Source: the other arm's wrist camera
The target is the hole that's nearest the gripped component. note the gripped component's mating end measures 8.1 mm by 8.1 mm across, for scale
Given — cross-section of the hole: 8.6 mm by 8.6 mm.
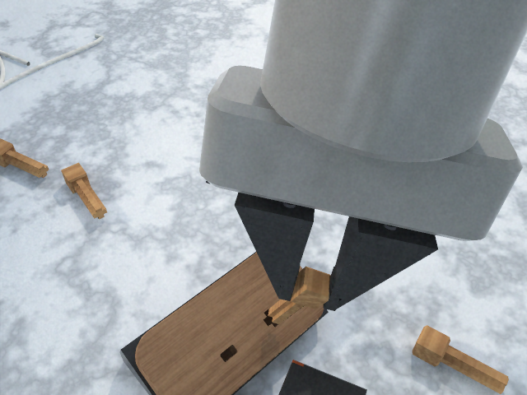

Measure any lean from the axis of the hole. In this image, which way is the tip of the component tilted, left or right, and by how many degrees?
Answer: Left, 6 degrees
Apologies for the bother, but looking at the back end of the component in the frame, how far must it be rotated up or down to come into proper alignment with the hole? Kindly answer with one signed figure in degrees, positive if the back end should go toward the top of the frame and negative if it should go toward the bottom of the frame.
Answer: -7°
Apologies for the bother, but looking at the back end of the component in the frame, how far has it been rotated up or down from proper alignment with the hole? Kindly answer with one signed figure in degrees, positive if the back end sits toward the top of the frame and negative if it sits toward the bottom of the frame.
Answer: +7°
